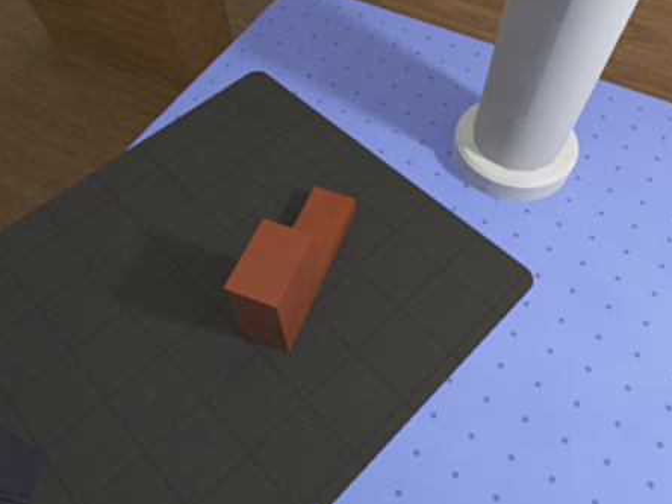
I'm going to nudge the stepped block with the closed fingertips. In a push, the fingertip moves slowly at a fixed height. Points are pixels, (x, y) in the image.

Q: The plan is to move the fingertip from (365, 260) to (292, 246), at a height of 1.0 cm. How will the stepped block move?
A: It slides, and turns counterclockwise by about 30° (seen from above).
